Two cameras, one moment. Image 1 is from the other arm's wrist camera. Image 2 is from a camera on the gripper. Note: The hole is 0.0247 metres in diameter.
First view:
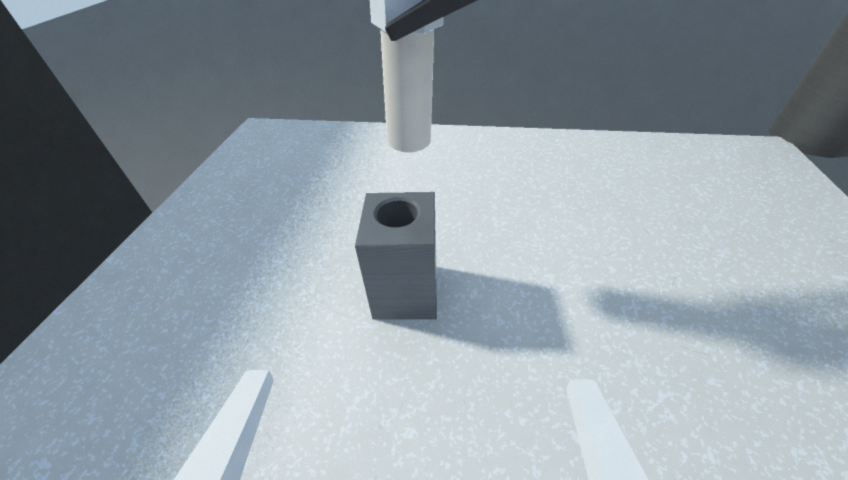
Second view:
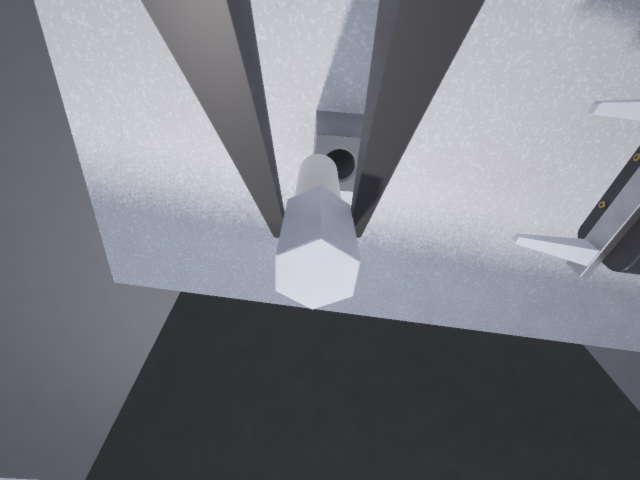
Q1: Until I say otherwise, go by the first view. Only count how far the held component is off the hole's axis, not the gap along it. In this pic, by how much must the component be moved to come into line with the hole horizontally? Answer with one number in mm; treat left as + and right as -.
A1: +10.7 mm
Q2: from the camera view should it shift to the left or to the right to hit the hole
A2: to the left
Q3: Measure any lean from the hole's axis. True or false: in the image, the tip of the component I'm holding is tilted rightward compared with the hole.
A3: False
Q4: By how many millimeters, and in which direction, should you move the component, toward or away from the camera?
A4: 16.1 mm toward the camera
